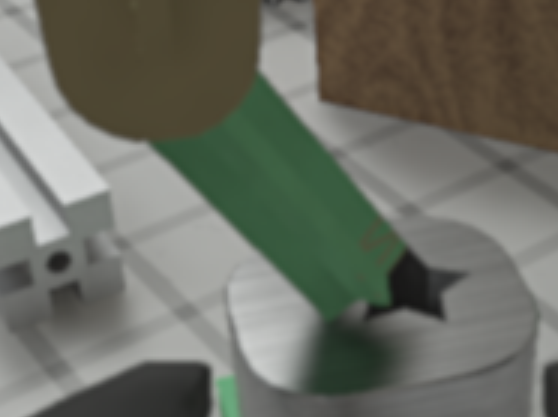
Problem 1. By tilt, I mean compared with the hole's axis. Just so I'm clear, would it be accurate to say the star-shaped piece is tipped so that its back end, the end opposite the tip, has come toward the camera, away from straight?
Yes

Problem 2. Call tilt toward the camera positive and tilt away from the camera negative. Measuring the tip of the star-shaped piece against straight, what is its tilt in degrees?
-17°

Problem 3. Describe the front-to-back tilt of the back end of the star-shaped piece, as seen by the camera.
Leaning toward the camera

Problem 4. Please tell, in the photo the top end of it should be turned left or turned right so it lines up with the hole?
right

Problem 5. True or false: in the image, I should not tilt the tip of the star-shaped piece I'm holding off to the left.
False

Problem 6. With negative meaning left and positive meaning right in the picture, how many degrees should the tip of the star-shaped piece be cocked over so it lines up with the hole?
-26°

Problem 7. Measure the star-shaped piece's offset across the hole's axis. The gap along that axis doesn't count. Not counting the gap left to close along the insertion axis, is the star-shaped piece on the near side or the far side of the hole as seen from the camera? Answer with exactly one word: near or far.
near

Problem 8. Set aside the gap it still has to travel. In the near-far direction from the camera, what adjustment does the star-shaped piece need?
Move it farther from the camera.

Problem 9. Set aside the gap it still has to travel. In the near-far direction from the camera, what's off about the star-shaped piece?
It's too near the camera.

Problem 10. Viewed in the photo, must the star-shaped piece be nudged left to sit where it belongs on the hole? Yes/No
No
